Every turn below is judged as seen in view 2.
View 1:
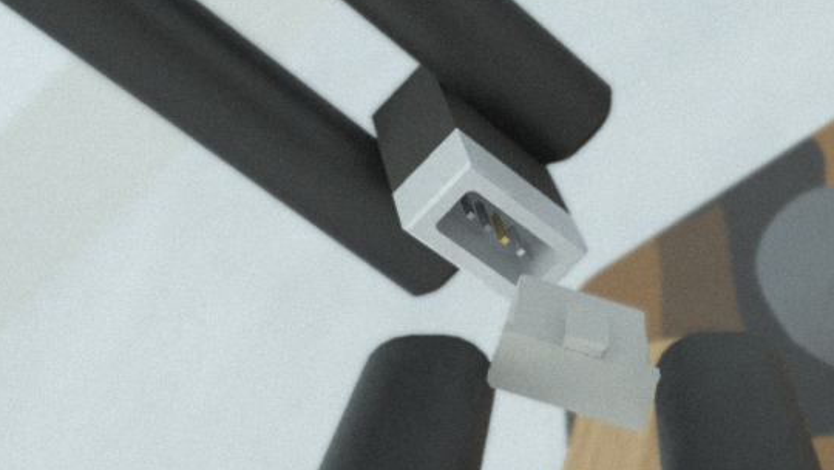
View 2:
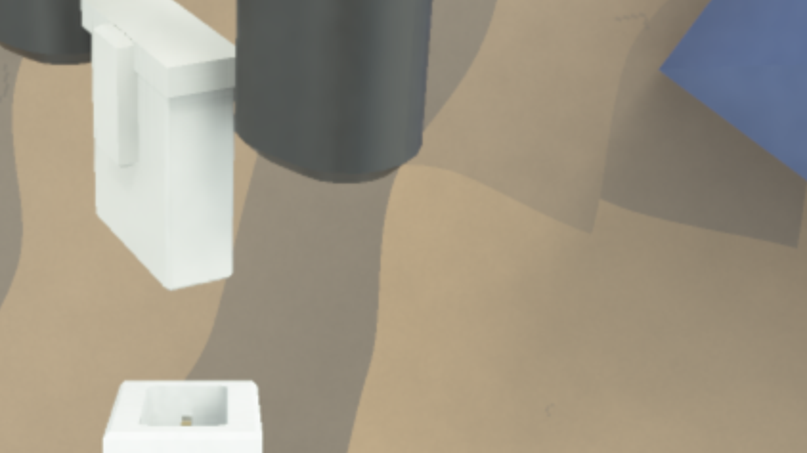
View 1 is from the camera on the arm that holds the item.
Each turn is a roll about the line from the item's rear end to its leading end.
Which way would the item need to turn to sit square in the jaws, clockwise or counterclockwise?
counterclockwise
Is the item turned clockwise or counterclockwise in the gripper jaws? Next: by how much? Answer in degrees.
19.0 degrees clockwise
